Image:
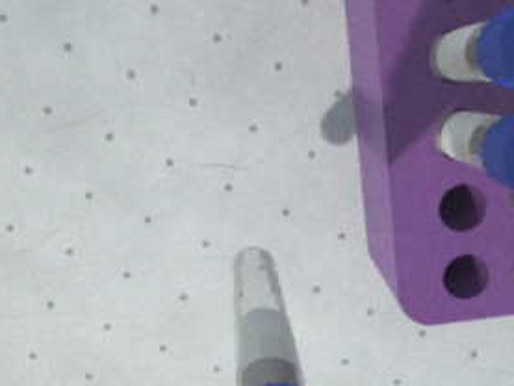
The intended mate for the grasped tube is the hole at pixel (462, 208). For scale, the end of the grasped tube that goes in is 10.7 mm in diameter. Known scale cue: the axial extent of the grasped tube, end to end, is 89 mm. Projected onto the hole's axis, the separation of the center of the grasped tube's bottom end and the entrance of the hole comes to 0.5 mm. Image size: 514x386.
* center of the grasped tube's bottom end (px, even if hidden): (253, 266)
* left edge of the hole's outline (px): (438, 208)
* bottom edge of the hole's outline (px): (460, 231)
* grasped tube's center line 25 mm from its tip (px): (258, 300)
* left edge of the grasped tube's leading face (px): (233, 267)
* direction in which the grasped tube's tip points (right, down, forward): [-0.08, -0.33, 0.94]
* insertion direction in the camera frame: [-0.02, -0.30, 0.95]
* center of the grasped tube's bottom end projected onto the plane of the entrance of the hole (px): (253, 266)
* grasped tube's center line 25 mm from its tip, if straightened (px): (251, 297)
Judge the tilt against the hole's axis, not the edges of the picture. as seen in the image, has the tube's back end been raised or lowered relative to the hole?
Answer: it's been lowered.
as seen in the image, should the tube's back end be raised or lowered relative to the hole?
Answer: it should be raised.
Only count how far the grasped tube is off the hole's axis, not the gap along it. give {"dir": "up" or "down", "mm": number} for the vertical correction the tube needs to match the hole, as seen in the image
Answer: {"dir": "up", "mm": 14.3}
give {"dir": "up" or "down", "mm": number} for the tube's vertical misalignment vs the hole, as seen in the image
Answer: {"dir": "down", "mm": 14.3}
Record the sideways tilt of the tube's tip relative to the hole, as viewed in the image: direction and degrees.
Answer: Left, 3°
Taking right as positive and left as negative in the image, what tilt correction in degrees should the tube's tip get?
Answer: 3°
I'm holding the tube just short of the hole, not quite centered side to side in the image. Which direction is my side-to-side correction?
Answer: Rightward.
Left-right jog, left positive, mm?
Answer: -50.9 mm
